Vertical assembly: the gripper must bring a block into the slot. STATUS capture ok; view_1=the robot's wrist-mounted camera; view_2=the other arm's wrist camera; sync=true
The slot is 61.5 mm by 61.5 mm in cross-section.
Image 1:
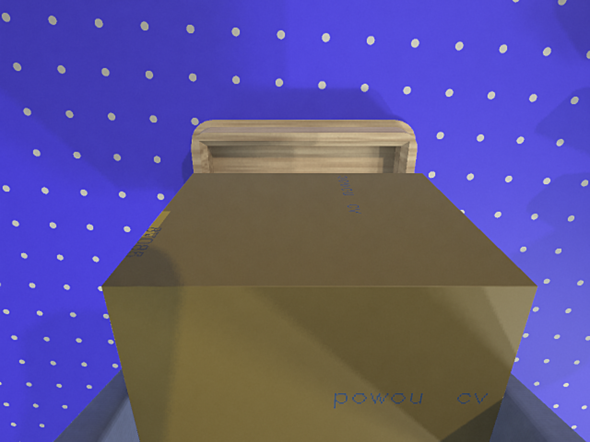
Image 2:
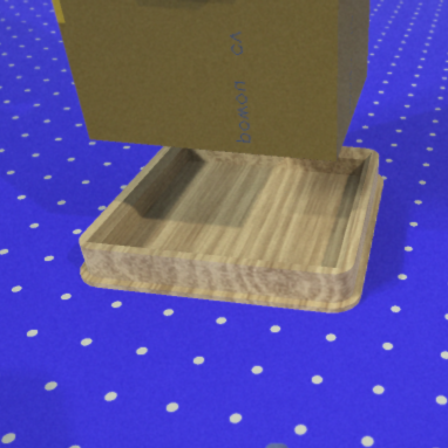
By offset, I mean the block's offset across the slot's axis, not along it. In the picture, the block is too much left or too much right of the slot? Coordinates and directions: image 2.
Too much right
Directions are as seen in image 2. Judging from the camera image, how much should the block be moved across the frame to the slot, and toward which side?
1.8 mm toward the left
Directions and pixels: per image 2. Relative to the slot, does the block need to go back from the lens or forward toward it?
Back from the lens, 0.9 mm.
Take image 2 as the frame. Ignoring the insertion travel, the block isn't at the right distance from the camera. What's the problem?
It's too close to the camera.
